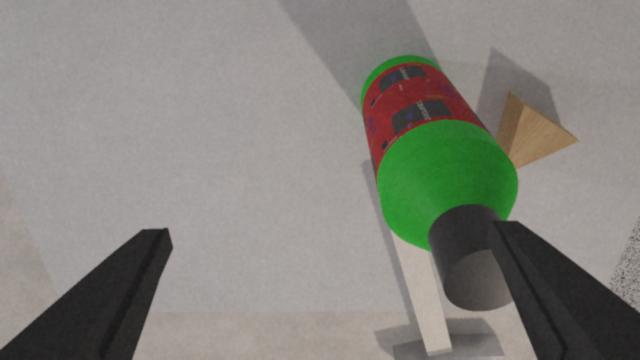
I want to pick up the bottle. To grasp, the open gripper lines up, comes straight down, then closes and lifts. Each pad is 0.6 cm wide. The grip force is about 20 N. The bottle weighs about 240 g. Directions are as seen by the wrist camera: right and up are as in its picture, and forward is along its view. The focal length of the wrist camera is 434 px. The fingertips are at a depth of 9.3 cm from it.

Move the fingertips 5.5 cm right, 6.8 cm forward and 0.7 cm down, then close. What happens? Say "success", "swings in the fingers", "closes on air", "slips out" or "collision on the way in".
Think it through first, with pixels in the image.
Open fingertips: [382, 233] and [566, 228]
Their height above the table: 13.9 cm
Way in: clear.
The fingers overlap it by 2.4 cm from their tips.
Width at the pads: 2.7 cm
Once gripped, the pads press on it head-on.
Weight: about 240 g
Center of mass: [426, 147], 0.2 cm horizontally from the middle of where it's gripped
The pads can hold that.
Answer: success

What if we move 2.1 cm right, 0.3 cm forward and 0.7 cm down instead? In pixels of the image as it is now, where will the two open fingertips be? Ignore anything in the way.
[268, 267] and [576, 260]

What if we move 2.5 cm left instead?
[55, 237] and [370, 230]
